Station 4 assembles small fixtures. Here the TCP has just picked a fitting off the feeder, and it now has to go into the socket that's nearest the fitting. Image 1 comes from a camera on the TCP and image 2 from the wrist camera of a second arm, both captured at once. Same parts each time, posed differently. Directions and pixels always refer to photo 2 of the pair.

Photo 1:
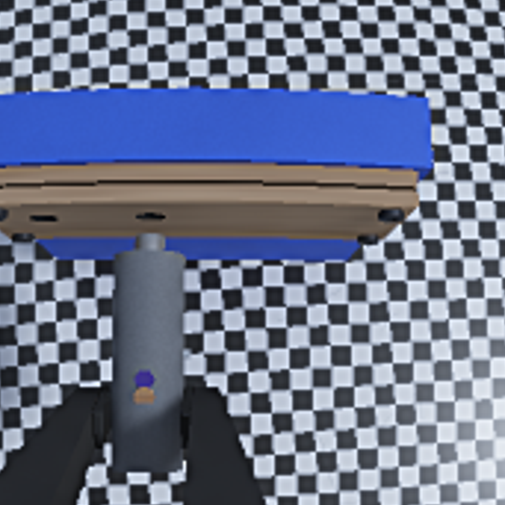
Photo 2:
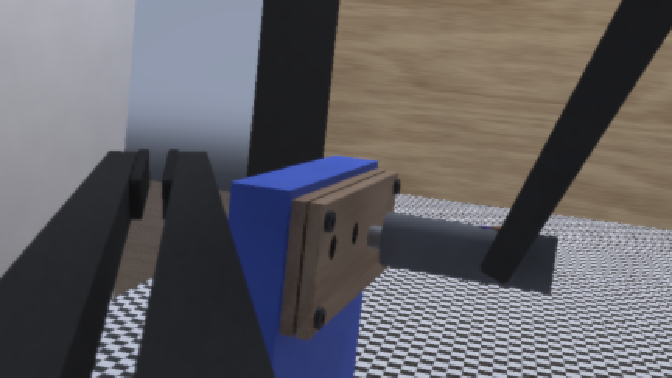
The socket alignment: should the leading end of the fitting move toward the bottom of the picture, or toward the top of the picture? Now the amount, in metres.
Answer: 0.000 m
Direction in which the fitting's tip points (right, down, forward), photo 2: [-0.93, -0.13, 0.34]

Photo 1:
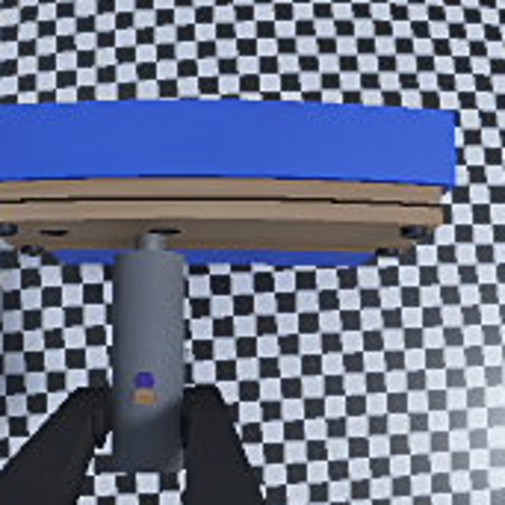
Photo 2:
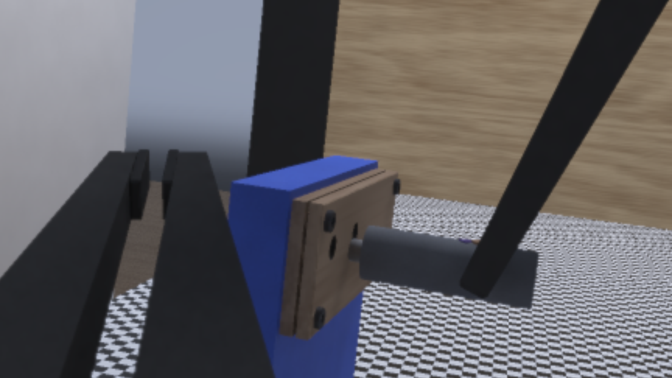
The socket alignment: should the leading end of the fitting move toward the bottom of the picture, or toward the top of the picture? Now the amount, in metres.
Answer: Up, 0.005 m
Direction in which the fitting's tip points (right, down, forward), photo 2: [-0.93, -0.13, 0.34]
